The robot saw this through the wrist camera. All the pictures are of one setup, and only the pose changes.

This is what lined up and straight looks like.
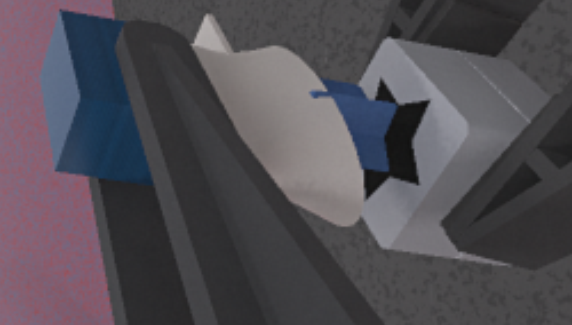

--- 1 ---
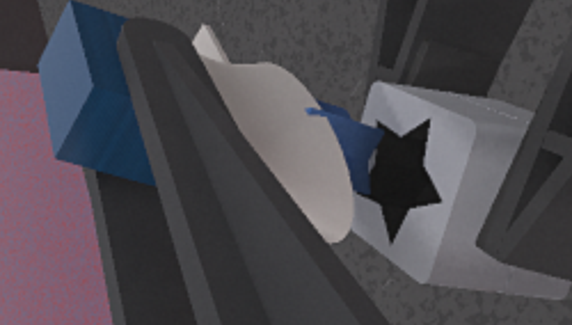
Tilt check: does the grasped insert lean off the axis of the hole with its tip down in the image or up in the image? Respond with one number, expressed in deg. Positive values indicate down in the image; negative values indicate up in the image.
7

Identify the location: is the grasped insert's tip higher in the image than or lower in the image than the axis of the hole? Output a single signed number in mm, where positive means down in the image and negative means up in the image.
-1.4
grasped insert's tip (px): (347, 159)

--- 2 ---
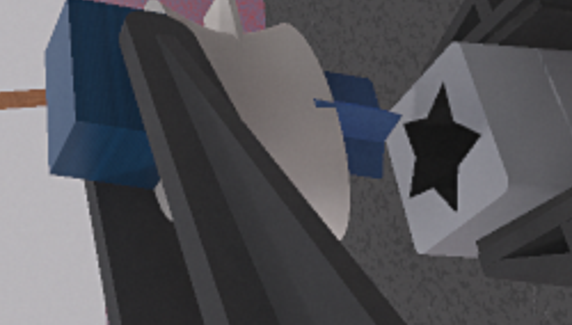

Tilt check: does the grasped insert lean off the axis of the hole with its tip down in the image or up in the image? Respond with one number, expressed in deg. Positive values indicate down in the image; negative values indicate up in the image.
5

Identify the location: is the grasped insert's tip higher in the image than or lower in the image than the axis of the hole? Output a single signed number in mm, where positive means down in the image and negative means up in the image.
-1.9
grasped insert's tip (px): (366, 133)

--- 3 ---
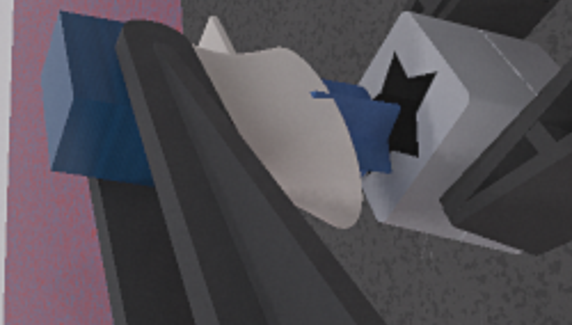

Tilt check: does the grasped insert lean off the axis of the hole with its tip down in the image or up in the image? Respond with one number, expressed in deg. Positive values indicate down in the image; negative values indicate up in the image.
-4

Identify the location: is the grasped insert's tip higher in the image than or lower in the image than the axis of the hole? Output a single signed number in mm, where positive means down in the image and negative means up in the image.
5.0
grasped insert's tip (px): (369, 138)

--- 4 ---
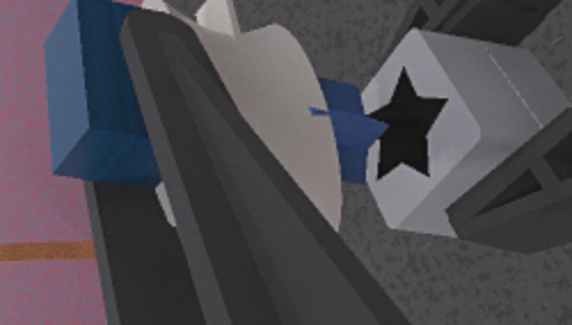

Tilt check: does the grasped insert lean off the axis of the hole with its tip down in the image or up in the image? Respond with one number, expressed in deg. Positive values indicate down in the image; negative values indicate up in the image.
2

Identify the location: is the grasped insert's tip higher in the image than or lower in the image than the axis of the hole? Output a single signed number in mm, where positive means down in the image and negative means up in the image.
3.3
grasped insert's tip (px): (350, 138)

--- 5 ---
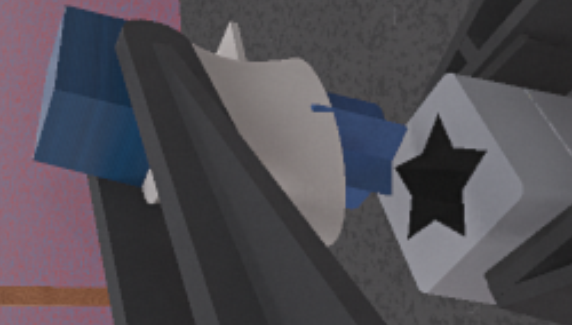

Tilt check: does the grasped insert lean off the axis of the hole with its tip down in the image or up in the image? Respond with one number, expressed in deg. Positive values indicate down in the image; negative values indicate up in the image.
3

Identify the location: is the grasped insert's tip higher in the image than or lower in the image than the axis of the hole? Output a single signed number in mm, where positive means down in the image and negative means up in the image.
-1.9
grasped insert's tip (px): (377, 158)

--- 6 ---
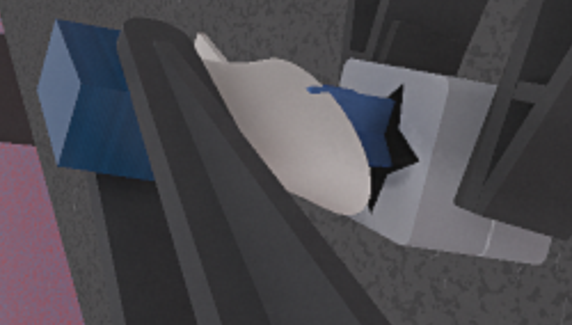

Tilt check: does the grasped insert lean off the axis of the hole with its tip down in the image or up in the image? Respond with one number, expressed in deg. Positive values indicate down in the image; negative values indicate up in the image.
0

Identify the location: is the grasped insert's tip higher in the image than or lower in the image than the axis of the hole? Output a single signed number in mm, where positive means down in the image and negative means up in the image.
-0.8
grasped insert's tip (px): (365, 138)
